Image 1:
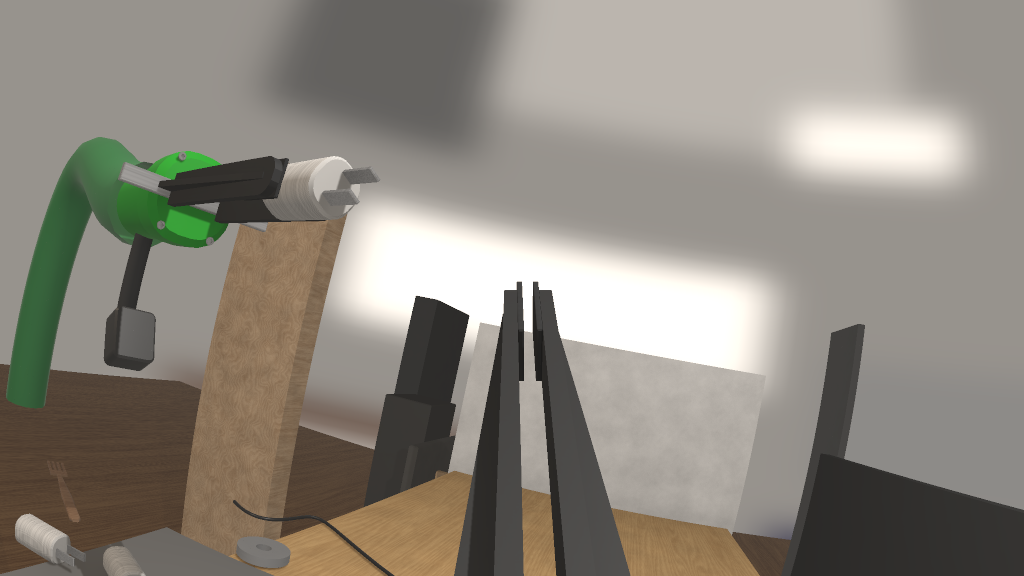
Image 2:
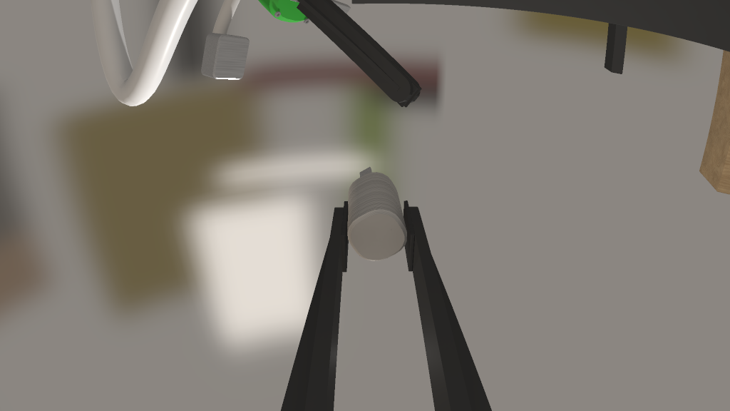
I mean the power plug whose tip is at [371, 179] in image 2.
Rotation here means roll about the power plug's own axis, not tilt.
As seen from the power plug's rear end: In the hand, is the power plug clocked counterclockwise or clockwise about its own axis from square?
Counterclockwise

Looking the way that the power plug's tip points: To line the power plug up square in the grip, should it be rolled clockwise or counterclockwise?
Clockwise

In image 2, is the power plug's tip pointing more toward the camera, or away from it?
Away
